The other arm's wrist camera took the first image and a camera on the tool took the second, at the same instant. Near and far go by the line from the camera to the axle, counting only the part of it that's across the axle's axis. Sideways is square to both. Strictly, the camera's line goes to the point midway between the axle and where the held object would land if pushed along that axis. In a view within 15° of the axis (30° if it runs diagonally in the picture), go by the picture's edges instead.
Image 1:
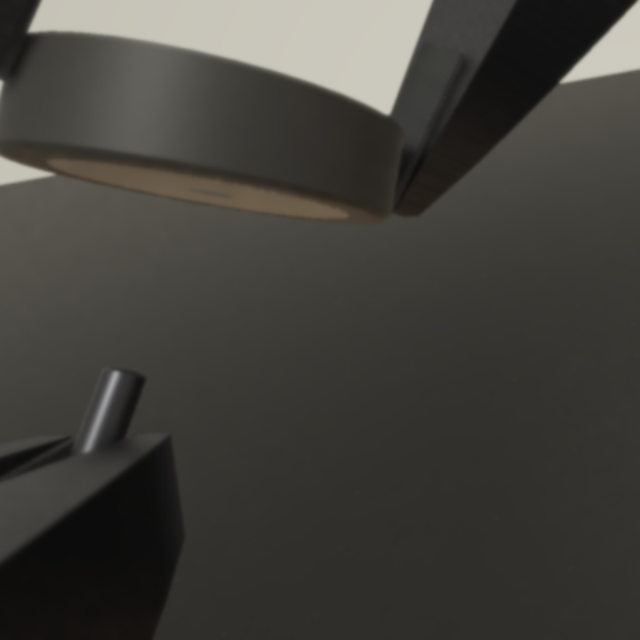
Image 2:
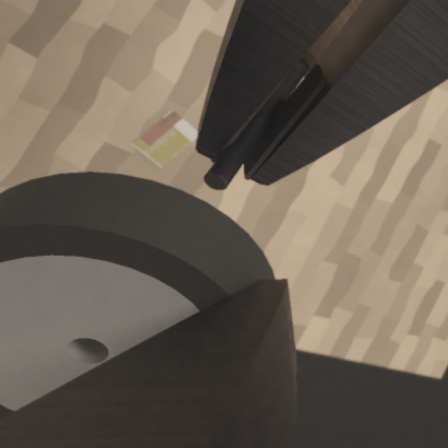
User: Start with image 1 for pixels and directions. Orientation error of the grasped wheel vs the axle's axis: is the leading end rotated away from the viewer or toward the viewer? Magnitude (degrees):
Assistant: 10° away
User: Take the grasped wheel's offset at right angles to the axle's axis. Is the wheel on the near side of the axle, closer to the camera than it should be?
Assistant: No
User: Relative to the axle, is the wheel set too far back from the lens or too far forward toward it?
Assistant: Too far back from the lens, 1.4 mm.
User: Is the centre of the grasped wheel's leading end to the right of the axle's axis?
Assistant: yes
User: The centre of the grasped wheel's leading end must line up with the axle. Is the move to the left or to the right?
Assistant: left
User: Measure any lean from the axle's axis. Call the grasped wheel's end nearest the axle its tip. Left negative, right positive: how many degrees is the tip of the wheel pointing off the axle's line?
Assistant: 8°
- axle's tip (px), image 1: (126, 370)
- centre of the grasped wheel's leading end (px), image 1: (210, 193)
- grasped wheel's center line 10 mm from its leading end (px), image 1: (225, 121)
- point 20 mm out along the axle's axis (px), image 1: (182, 219)
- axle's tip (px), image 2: (214, 182)
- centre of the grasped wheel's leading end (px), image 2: (130, 287)
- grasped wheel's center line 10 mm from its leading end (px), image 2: (98, 334)
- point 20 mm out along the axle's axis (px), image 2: (157, 261)
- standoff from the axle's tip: 24.8 mm
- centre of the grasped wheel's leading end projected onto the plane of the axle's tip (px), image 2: (204, 185)
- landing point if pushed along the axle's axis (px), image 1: (144, 375)
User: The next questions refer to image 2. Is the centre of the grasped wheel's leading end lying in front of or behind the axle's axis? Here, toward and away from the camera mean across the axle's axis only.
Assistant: behind
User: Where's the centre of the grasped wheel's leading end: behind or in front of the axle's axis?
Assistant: behind
